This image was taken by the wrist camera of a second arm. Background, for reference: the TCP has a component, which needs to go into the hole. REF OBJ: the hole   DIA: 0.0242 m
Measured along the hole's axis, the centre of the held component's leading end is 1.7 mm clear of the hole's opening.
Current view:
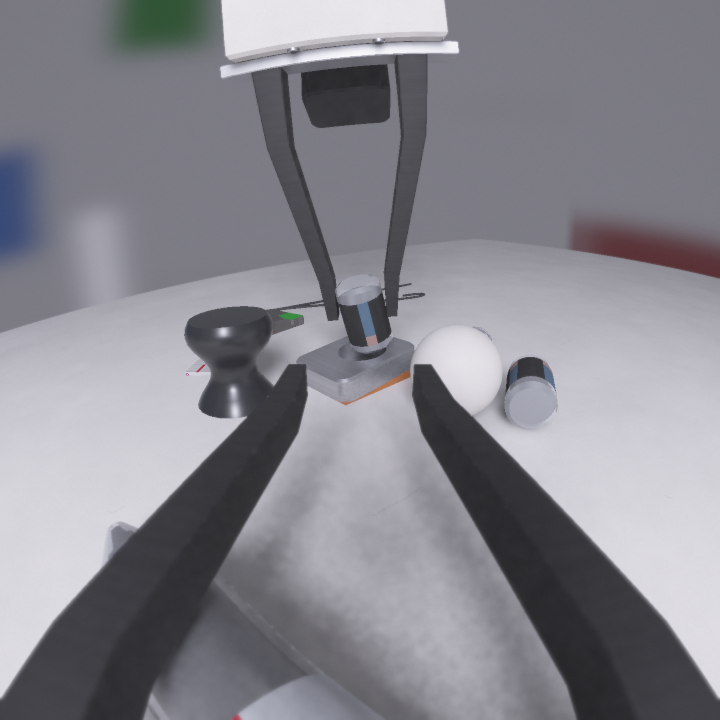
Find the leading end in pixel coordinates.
(372, 343)

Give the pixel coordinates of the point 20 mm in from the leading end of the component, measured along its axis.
(362, 308)

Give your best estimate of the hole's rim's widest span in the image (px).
49 px

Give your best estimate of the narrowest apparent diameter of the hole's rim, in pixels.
20 px

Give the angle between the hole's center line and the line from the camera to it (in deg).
66°

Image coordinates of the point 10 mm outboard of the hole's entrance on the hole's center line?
(359, 331)

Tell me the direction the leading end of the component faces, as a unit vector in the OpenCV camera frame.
[0.24, 0.83, 0.51]

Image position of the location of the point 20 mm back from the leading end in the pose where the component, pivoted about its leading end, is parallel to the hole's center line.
(368, 305)

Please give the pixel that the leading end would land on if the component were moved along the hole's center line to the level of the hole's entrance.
(372, 346)

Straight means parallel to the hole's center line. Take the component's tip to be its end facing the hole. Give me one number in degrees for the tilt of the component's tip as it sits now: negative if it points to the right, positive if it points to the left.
-9°

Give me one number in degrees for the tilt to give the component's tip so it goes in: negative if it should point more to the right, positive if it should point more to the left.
+9°

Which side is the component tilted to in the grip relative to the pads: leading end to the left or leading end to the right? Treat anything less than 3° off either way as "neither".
right

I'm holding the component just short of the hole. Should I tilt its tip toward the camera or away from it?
Toward the camera.

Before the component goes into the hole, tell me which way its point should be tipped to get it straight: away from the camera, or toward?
Toward

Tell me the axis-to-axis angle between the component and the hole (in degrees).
10°
